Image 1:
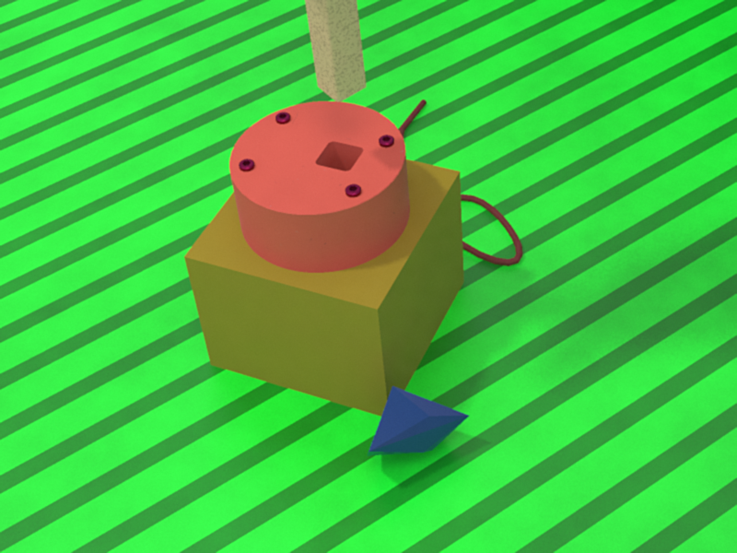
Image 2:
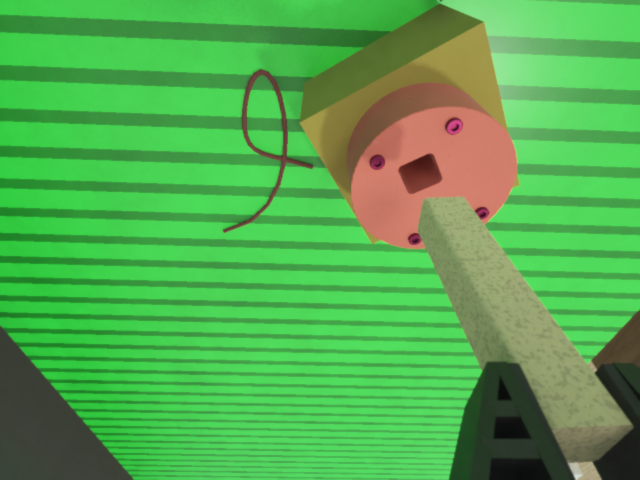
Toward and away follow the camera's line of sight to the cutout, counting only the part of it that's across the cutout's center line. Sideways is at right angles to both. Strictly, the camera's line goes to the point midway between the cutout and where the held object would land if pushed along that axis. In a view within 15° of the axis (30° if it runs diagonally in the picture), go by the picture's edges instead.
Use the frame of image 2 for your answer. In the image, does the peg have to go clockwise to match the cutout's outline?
No.

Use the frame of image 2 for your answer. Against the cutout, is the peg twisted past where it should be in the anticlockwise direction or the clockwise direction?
clockwise

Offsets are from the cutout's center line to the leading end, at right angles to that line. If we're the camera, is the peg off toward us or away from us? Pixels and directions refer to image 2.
toward us

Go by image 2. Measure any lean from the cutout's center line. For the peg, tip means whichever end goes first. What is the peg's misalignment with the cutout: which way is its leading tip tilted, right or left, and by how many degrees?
Left, 3.4 degrees

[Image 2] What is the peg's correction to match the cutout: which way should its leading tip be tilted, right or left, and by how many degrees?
Right, 3.4 degrees

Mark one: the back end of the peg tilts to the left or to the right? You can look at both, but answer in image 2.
right
